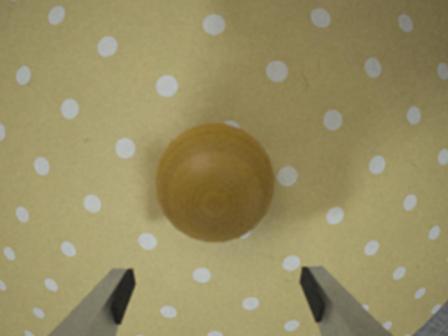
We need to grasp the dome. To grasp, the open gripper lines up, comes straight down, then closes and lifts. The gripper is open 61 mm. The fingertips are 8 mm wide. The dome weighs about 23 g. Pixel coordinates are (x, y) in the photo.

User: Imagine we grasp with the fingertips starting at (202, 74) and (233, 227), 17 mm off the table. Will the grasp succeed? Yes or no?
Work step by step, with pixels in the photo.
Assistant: Way in: a finger hits the dome at (226, 235).
Answer: No
